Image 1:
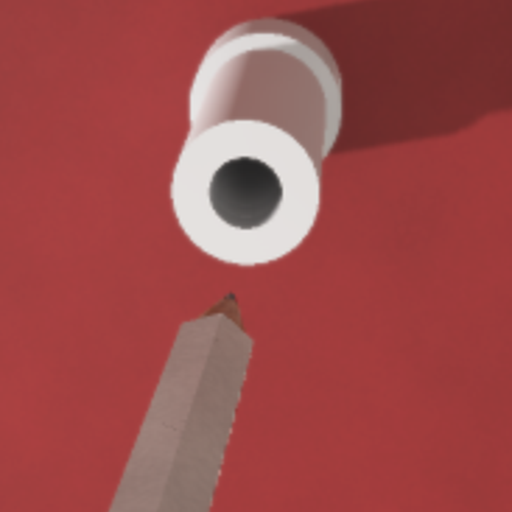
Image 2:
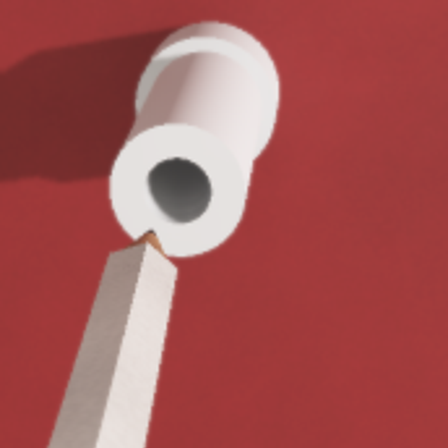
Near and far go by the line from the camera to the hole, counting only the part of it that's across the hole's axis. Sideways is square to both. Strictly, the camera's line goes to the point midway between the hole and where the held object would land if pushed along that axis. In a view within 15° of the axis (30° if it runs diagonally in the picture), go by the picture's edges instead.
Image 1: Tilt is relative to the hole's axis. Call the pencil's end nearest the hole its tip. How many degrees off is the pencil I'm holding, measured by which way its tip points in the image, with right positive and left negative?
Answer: 2°
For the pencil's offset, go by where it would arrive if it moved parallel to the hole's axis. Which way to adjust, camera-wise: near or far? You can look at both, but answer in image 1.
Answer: Near.
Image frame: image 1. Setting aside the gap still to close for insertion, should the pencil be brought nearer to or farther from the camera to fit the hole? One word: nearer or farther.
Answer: nearer
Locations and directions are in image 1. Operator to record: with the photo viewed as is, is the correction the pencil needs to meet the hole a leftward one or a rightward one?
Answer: Leftward
